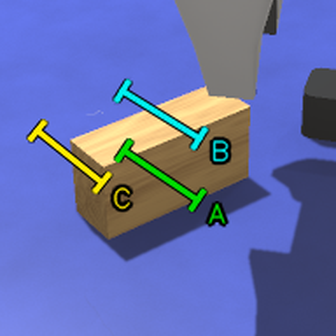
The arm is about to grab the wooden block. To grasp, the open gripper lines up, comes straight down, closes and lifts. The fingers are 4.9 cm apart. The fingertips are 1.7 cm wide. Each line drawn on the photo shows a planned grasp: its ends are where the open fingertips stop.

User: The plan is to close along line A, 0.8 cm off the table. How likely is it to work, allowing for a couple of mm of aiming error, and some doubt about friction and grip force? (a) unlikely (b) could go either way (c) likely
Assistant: c
